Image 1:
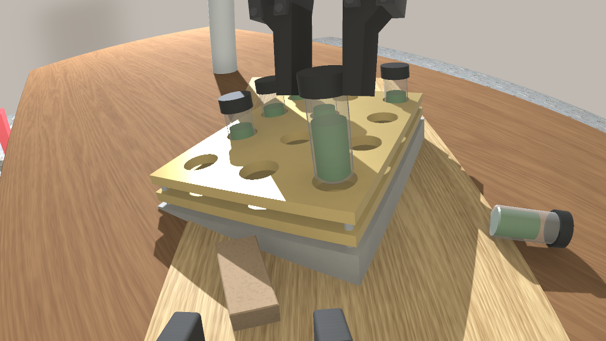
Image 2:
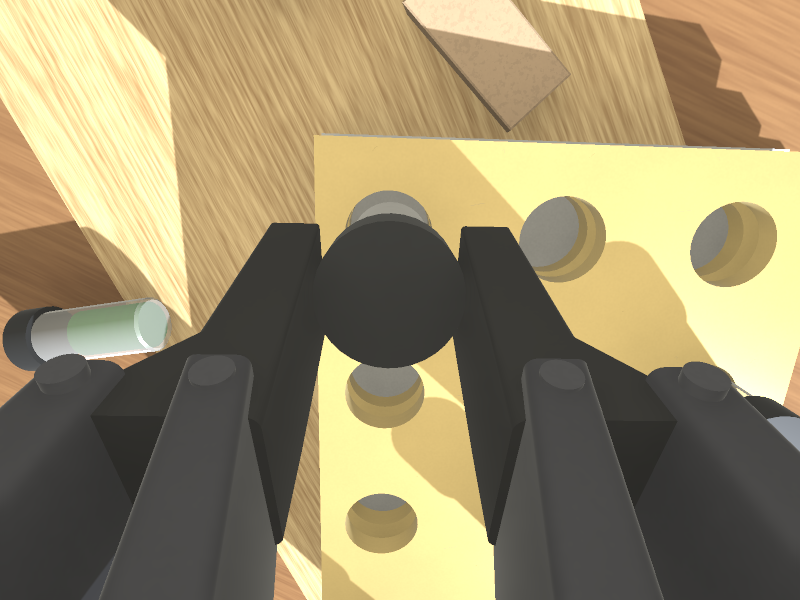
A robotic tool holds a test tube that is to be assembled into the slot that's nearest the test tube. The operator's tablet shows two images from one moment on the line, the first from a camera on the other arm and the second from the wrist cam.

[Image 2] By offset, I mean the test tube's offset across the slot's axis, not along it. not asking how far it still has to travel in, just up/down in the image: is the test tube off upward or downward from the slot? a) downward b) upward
a

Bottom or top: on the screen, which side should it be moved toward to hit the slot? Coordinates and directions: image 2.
top

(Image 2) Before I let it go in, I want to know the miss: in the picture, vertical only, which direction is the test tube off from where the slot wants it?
Down
